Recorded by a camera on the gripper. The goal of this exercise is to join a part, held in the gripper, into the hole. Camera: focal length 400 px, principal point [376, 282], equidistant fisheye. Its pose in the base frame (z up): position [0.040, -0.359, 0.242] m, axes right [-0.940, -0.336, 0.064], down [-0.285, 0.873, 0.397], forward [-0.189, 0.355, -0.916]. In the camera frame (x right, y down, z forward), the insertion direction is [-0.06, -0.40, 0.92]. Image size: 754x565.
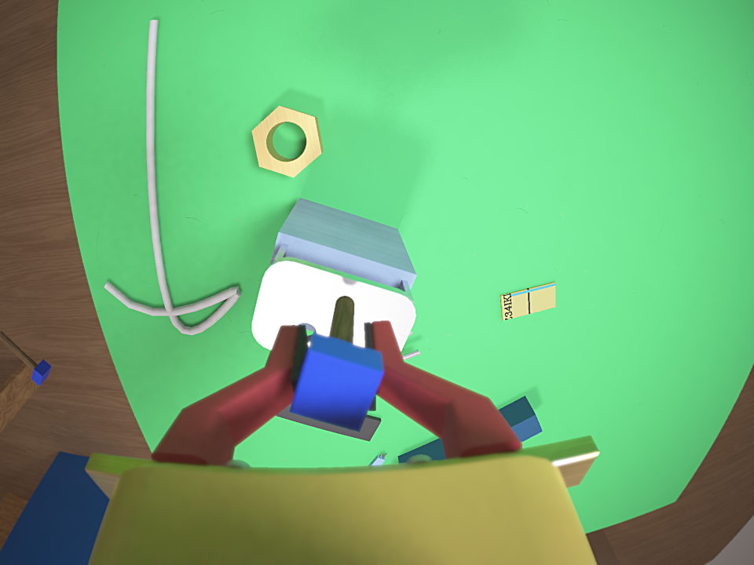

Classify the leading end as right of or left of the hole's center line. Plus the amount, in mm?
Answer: 14.9 mm right
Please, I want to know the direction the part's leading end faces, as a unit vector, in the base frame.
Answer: [-0.07, 0.14, -0.99]
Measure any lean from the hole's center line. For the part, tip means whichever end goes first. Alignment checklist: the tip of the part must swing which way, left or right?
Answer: left
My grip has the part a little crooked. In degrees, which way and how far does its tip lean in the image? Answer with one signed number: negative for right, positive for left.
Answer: -3°
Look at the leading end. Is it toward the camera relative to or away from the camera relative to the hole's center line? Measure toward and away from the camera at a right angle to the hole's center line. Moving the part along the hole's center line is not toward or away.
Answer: toward
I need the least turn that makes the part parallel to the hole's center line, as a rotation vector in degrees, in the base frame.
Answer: [-8, -4, 0]
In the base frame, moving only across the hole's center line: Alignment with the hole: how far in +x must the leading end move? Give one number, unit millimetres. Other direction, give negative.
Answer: 10.8
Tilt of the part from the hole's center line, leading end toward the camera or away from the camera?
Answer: away
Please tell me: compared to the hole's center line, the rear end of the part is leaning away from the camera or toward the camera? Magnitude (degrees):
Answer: 8° toward
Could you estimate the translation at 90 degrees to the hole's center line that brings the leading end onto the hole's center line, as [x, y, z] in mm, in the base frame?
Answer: [10.8, 23.8, 0.0]
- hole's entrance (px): [305, 333]
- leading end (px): [344, 304]
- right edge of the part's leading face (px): [355, 306]
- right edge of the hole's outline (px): [315, 334]
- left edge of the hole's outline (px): [294, 331]
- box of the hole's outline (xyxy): [294, 323, 315, 341]
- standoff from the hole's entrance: 11.1 mm
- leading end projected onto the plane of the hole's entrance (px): [345, 292]
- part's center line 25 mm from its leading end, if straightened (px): [344, 338]
